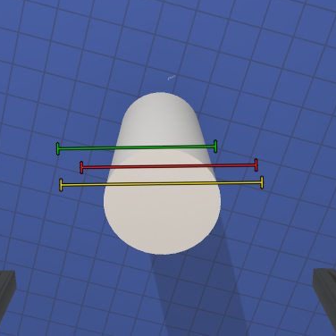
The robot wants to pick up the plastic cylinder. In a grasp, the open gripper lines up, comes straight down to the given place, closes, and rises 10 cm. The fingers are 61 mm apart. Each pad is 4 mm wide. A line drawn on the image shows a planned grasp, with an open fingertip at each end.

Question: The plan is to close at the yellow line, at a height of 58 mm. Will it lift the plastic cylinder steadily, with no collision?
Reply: Yes.
